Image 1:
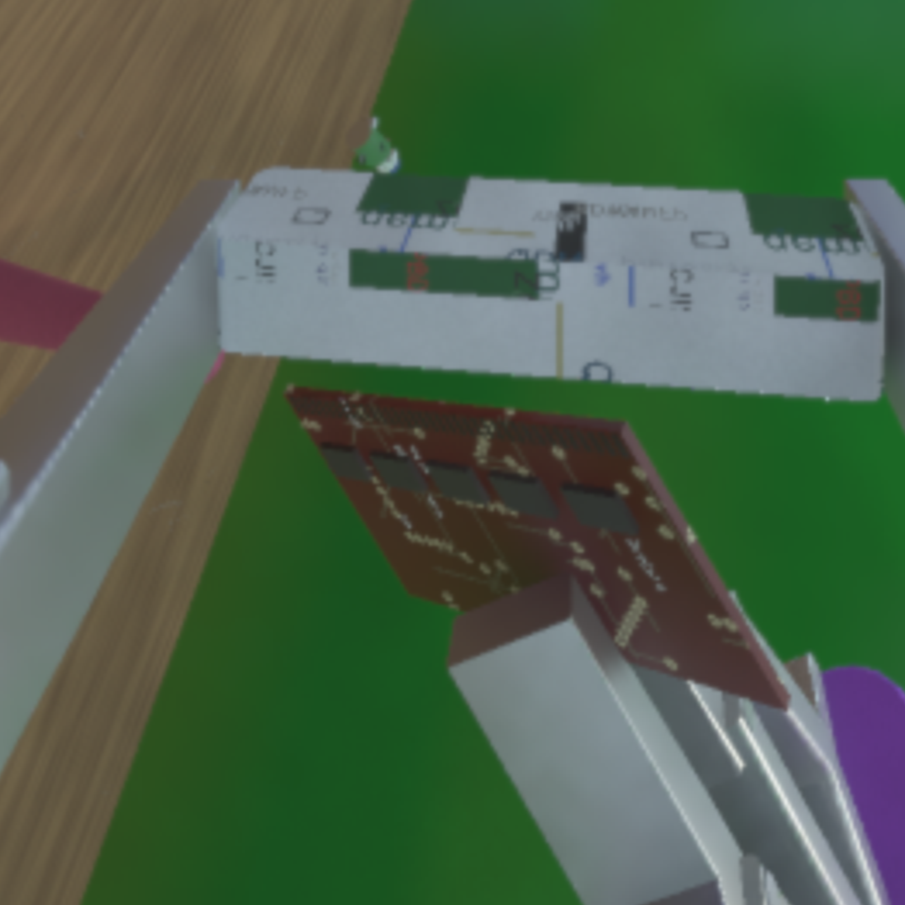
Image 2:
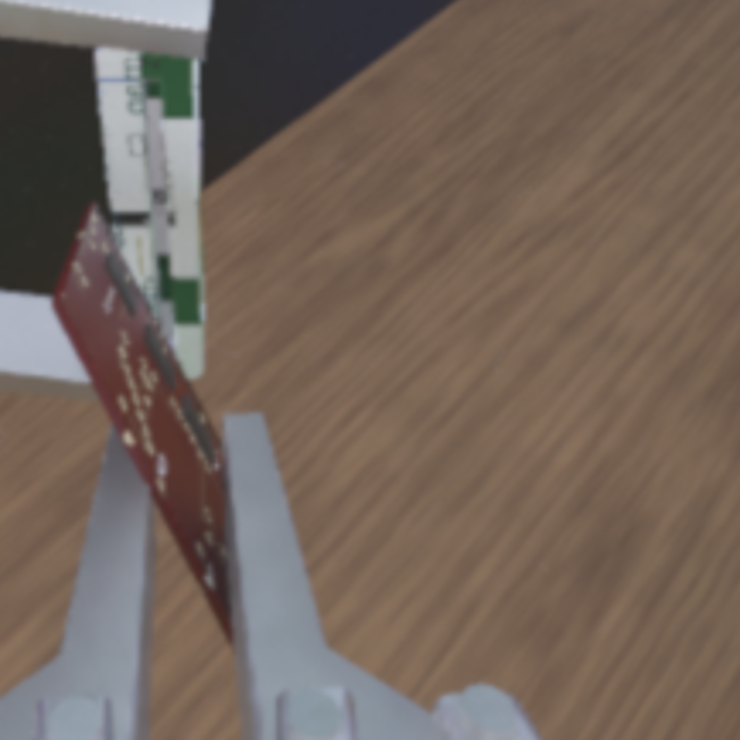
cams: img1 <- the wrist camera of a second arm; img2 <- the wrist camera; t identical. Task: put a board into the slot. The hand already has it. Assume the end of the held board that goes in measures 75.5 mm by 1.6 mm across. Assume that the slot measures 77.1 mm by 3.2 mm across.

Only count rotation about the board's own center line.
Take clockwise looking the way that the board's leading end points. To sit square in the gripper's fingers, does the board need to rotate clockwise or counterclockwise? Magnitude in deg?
Clockwise, 26 degrees

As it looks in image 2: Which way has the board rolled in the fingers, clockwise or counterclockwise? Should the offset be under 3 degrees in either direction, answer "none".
Counterclockwise

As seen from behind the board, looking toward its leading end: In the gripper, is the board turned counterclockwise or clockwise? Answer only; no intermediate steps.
Counterclockwise
